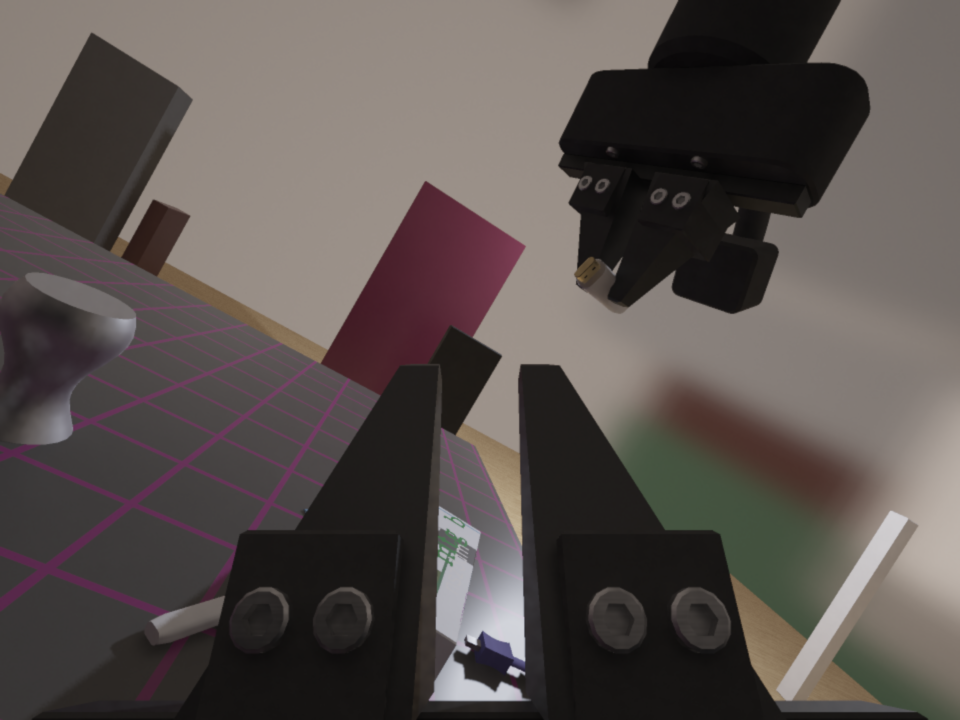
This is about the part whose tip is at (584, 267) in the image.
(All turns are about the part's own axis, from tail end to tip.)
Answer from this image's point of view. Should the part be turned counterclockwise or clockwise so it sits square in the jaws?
counterclockwise
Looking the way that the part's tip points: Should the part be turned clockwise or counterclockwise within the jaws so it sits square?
clockwise
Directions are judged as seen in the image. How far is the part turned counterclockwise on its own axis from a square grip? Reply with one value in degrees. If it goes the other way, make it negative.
-20
